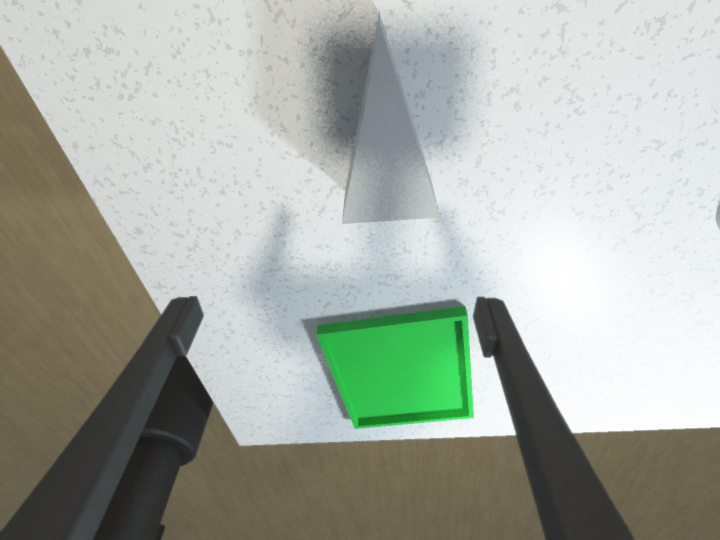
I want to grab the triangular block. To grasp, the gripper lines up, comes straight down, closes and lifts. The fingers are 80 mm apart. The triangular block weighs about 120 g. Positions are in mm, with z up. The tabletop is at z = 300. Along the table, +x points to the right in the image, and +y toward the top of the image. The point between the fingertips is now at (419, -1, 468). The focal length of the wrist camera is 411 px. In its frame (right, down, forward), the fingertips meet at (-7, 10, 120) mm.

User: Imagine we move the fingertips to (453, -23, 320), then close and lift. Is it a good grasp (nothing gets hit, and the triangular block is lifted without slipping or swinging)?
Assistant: Yes
